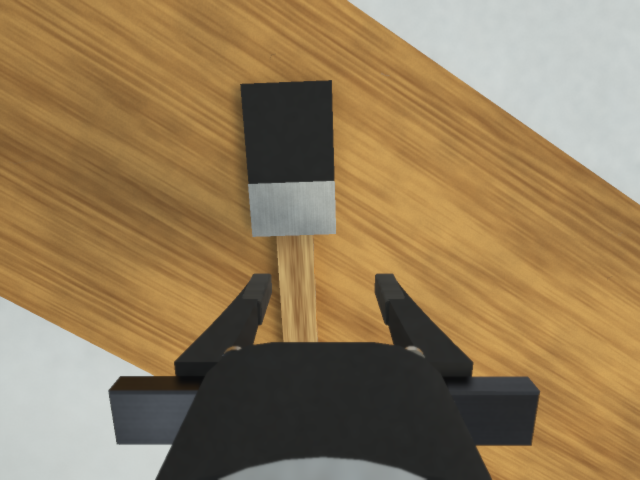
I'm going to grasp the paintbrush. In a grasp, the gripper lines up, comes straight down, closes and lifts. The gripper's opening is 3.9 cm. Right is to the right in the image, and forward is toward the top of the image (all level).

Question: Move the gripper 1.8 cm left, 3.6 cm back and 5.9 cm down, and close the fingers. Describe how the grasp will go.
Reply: It's held firmly, and lifts cleanly.

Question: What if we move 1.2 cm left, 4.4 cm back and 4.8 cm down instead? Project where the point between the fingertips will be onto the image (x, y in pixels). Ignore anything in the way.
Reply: (300, 329)

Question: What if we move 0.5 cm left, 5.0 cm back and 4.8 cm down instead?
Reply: (312, 339)

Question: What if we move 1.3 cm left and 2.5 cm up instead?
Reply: (283, 311)
